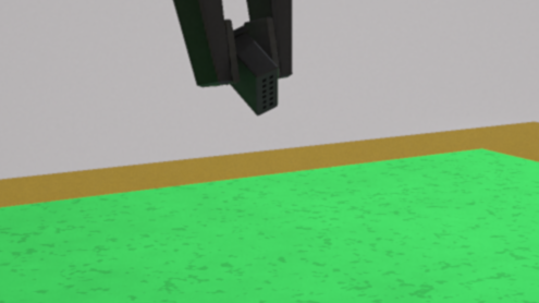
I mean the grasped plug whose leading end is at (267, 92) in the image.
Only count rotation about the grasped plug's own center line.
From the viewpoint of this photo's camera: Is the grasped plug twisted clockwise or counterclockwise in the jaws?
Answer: counterclockwise

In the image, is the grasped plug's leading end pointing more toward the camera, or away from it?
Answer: toward
